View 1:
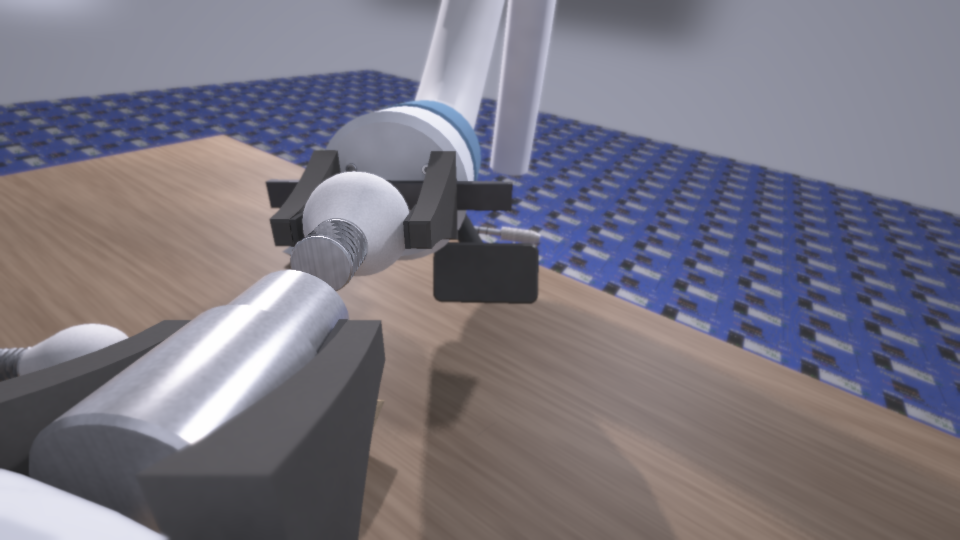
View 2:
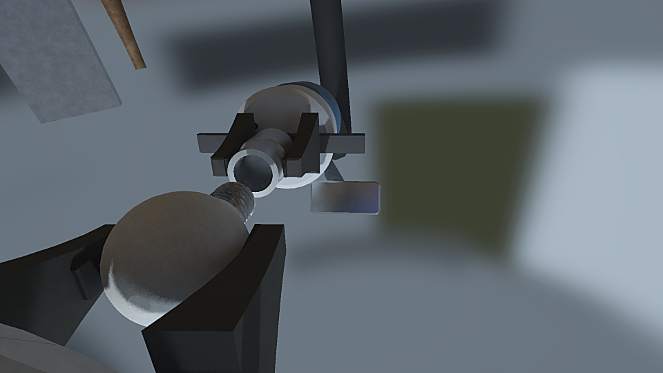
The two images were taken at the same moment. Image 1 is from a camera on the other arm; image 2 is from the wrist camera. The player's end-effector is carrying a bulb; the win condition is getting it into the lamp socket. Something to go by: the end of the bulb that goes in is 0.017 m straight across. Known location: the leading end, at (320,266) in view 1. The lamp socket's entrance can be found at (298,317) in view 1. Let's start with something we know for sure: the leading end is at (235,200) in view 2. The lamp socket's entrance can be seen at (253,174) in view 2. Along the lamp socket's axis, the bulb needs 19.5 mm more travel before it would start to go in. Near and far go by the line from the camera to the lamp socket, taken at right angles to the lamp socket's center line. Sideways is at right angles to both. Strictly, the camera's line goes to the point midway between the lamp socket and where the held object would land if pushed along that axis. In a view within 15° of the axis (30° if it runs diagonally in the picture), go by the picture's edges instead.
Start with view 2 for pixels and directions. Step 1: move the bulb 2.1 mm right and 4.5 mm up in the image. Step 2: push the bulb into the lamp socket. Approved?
No. Swing the bulb's rear end 3° right, pivoting on its leading end. Then make that move, and slide it straight in.
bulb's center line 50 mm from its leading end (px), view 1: (366,215)
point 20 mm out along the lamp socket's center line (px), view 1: (331,281)
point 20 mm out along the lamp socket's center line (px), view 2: (239,190)
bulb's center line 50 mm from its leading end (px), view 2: (157,285)
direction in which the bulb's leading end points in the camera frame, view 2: [0.07, -0.36, 0.93]
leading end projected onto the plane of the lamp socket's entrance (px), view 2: (249,183)
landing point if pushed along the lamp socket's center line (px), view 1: (285,299)

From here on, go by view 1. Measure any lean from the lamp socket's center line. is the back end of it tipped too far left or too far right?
left

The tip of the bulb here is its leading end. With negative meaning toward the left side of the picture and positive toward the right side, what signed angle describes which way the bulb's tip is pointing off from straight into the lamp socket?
+2°
